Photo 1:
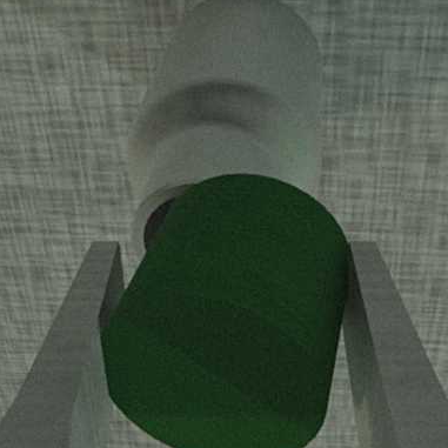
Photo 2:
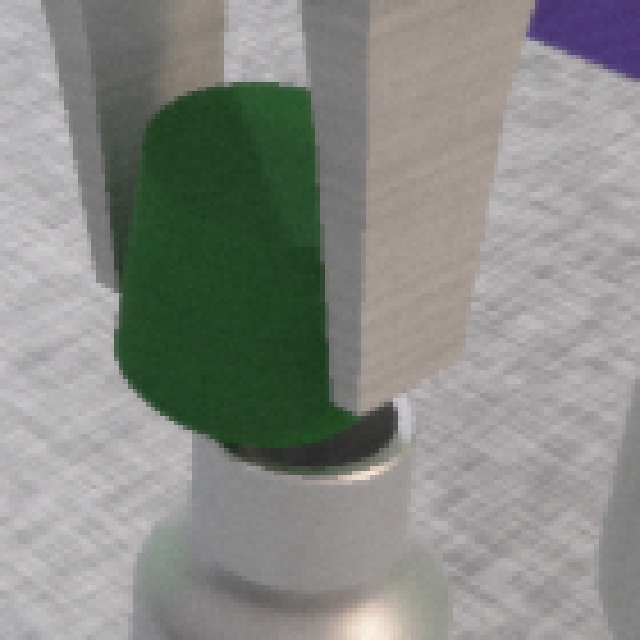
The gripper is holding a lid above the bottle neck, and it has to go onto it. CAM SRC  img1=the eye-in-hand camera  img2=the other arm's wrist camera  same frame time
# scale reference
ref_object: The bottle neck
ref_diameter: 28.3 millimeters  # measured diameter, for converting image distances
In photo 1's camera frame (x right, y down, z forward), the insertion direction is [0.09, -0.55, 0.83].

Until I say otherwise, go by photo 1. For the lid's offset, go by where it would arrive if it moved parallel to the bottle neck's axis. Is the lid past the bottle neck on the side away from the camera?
No
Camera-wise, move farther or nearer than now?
Farther
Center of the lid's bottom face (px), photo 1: [254, 254]
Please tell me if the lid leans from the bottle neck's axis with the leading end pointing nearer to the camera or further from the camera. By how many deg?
1° nearer
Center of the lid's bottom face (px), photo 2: [246, 357]
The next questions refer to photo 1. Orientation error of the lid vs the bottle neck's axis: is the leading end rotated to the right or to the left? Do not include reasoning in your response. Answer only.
Right
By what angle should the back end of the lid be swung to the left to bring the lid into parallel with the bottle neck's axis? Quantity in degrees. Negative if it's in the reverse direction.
-8
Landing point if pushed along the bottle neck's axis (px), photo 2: [244, 383]
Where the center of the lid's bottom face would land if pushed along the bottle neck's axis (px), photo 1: [256, 240]
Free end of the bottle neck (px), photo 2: [306, 411]
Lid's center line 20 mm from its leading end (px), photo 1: [227, 333]
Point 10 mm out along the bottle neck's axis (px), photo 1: [197, 279]
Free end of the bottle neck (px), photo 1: [205, 244]
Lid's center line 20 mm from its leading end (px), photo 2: [270, 233]
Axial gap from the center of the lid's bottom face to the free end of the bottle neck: 4 mm
